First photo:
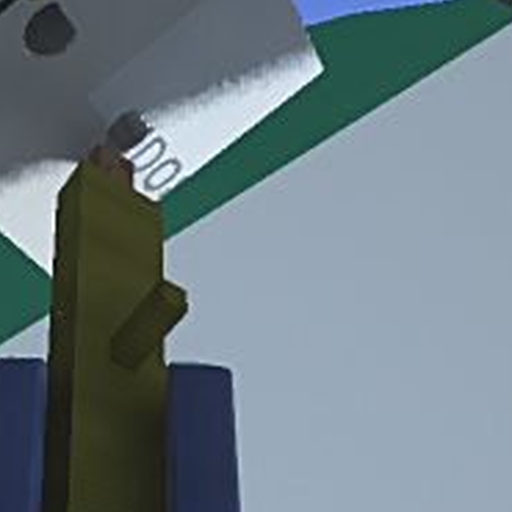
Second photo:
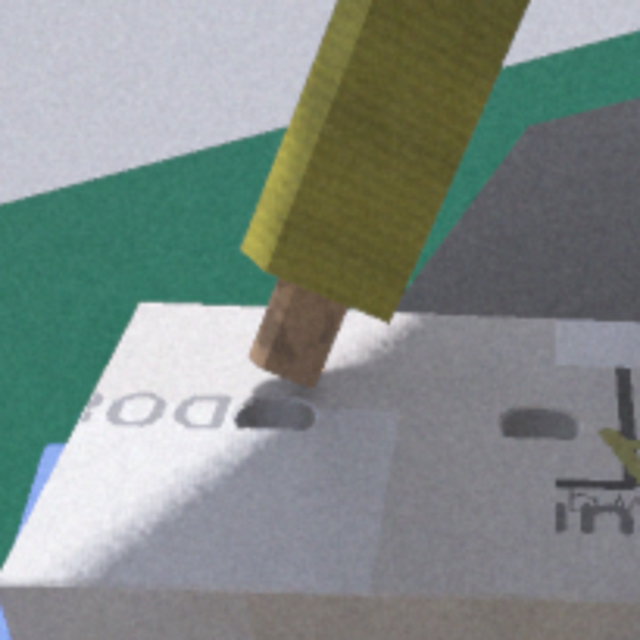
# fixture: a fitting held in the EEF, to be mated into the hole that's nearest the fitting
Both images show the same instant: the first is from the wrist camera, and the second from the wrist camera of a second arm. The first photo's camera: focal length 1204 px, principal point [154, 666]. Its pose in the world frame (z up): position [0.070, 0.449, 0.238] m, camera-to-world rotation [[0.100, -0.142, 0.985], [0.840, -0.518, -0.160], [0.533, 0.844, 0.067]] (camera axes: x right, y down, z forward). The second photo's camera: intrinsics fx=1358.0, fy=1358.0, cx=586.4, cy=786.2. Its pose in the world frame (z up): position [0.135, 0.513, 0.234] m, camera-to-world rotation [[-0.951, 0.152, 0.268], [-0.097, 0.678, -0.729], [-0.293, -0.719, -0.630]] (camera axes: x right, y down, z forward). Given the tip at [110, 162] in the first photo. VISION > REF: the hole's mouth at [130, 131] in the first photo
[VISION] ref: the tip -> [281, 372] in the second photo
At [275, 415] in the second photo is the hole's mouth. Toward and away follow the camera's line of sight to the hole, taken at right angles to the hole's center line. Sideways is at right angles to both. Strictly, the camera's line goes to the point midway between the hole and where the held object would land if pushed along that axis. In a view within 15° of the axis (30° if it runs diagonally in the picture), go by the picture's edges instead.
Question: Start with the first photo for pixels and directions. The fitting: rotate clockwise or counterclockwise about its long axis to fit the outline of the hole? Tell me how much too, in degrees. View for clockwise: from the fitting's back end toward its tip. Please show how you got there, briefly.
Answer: Across its tip, its midline runs from [90, 150] to [130, 174]
Matched to the hole, that would run from [98, 143] to [122, 180]
So it's rolled about 27° counterclockwise
Answer: Clockwise, 27 deg
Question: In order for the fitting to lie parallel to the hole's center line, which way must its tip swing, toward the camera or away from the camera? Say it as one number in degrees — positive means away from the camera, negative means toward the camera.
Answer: -25
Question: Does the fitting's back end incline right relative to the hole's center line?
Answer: No
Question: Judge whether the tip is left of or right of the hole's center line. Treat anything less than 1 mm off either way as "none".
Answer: Left
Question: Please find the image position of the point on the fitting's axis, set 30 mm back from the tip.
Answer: [105, 454]
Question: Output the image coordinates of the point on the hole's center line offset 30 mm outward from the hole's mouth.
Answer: [332, 444]
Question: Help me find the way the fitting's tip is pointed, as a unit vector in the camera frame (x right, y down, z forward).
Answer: [-0.01, -0.84, 0.55]
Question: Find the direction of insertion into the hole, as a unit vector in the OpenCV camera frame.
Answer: [-0.47, -0.84, 0.27]
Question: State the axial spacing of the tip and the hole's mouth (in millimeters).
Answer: 1.0 mm
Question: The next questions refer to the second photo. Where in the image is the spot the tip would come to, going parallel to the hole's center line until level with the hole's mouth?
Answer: [283, 391]
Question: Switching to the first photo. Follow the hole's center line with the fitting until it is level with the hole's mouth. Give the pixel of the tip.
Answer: [104, 152]
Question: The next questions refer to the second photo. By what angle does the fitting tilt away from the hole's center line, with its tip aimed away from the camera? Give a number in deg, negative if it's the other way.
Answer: -13
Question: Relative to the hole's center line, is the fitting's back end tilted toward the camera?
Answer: No
